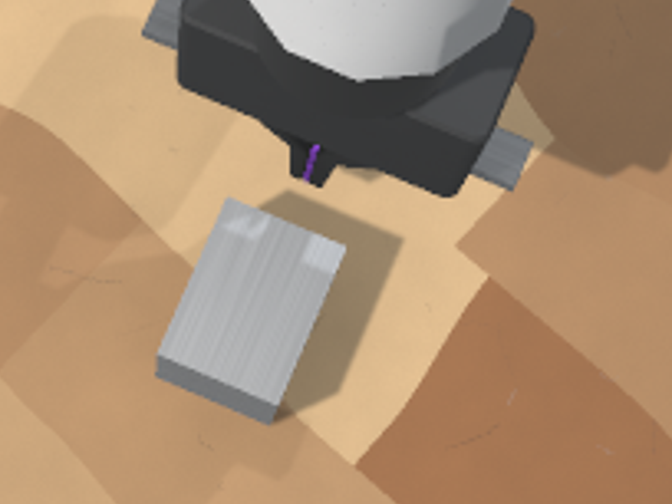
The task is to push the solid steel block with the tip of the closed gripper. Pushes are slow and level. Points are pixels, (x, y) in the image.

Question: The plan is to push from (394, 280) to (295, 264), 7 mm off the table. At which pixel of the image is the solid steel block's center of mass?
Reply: (248, 313)

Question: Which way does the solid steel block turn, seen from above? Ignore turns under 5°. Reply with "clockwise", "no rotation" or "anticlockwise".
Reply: anticlockwise
